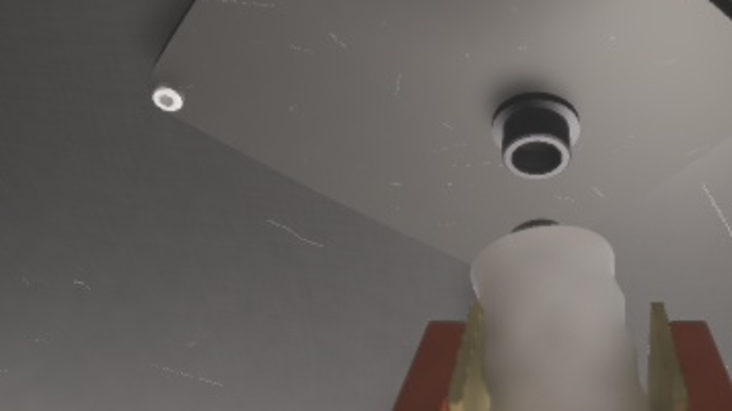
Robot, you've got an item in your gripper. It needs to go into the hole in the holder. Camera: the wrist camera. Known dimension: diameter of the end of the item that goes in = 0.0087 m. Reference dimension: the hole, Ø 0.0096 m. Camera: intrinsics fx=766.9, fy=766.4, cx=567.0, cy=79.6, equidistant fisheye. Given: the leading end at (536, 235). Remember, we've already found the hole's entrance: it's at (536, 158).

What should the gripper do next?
Tilt the item's rear end 6.4° left, pivoting on its leading end. Shift the item 13 mm to the far side. Then push it straight in.

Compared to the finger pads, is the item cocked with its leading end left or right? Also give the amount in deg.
left, 9.4°

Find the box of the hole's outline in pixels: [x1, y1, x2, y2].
[510, 141, 562, 174]

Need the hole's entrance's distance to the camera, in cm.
14.1 cm

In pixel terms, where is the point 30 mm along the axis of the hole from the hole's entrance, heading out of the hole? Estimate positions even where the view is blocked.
(541, 299)

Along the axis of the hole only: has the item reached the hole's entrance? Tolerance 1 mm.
no

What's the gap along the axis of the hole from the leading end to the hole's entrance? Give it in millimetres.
26 mm

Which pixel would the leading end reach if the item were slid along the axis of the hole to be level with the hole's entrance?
(532, 109)

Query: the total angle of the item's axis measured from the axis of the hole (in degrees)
6.4°
